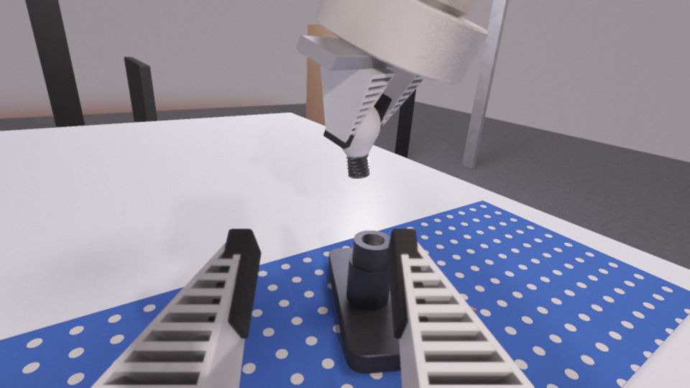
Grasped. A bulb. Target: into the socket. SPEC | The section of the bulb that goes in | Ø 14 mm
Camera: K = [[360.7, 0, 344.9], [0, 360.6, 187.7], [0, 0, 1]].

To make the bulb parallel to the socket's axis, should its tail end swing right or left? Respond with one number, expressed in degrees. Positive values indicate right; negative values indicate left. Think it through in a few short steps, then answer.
Bottom at (358, 175)
20 mm back along its center line: (356, 143)
If it were straight, that would be at (361, 143)
The difference has a component of 4.7 px left
At about 1.69 px/mm, that's 4.7 / 1.69 = 2.8 mm
Its tail end leans asin(2.8 / 20) = 8° that way, so its bottom points right
Answer: +8

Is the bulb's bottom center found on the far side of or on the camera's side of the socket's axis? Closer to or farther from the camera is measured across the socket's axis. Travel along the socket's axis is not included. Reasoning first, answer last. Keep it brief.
Bottom at (358, 175), socket at (373, 239)
Gap along the axis ≈ 40.4 mm
Pushed straight in, it lands at (354, 233)
Its miss has a component of 4.4 px away from the camera
Scale that way ≈ 0.77 px/mm
Offset = 4.4 / 0.77 = 5.7 mm
Answer: far side

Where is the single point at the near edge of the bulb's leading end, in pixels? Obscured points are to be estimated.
(358, 179)

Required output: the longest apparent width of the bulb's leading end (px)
22 px

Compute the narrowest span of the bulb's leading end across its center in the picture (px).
7 px

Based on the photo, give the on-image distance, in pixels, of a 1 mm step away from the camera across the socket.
0.8

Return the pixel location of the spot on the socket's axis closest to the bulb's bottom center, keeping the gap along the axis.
(379, 180)

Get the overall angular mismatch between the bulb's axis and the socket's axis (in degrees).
8 degrees
